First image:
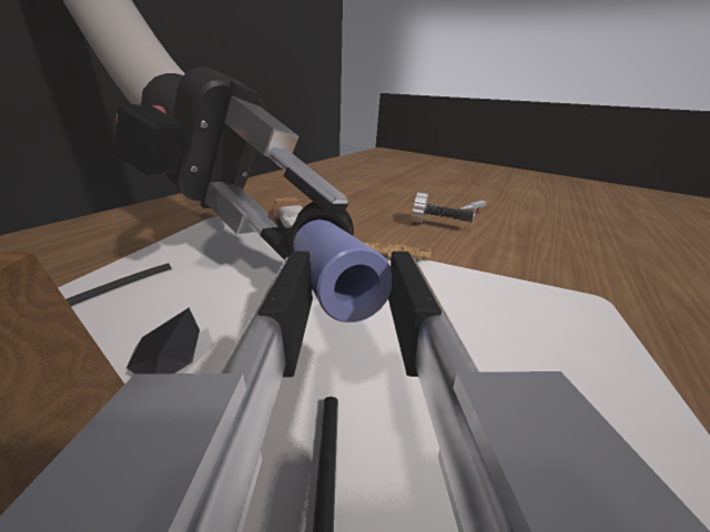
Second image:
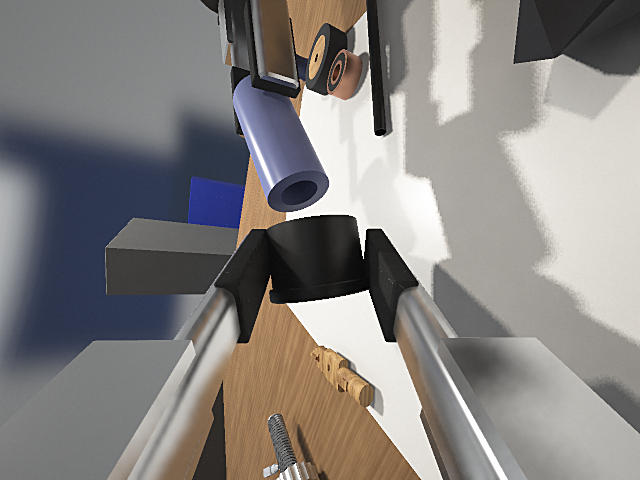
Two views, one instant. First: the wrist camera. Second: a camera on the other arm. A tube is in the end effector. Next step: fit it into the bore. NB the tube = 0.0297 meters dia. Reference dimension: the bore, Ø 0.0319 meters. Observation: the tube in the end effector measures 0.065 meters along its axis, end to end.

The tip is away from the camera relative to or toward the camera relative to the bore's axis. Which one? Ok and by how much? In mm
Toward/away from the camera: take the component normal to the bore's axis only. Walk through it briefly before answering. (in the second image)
The second image: tip at (299, 193), bore at (311, 226)
The first image: tip at (319, 245), bore at (320, 242)
Let g be the gap along the axis, d the offset away from the second image's camera, and s the offset to the right in the second image
s ≈ -3.5 mm
In the second image it looks 15.8 mm out along the axis: 0.98 g - 0.19 d = 15.8
In the first image it looks 0.2 mm across the axis (right is positive): 0.99 d - 0.15 s = 0.2
Solving: g = 16.1 mm, d = -0.3 mm
Answer: toward, 0.3 mm

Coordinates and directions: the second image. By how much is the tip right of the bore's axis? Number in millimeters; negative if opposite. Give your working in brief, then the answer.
Tip at (299, 193), bore at (311, 226)
Gap along the axis ≈ 16.0 mm
Pushed straight in, it lands at (303, 227)
Its miss has a component of 7.8 px left
Scale that way ≈ 2.23 px/mm
Offset = 7.8 / 2.23 = 3.5 mm
Answer: -3.5

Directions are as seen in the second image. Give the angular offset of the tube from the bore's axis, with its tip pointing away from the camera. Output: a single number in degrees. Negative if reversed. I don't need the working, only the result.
-14

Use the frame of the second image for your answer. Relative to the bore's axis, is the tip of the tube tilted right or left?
right

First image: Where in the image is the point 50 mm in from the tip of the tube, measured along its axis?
(345, 273)

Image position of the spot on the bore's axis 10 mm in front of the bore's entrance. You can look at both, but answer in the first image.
(318, 247)

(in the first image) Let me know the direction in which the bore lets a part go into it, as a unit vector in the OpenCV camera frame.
[-0.02, -0.40, 0.91]

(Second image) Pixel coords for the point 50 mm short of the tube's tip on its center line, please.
(268, 118)

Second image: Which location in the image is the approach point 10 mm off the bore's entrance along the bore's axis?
(308, 205)

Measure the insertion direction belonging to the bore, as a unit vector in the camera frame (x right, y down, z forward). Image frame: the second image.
[0.14, 0.98, -0.13]

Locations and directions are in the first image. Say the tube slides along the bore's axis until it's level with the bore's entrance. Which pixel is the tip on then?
(322, 237)
